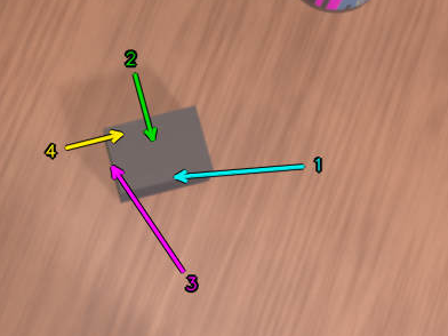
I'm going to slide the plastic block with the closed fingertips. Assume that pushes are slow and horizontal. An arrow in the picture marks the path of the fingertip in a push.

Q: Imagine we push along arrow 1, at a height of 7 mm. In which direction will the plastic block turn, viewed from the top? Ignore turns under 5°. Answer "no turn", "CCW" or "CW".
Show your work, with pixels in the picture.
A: The push goes from [302, 166] to [176, 177].
In the picture, it goes mostly left.
The center of mass is at [157, 155].
The push's line passes below the center of mass.
Pushing left, below the center of mass, turns it clockwise.
Answer: CW
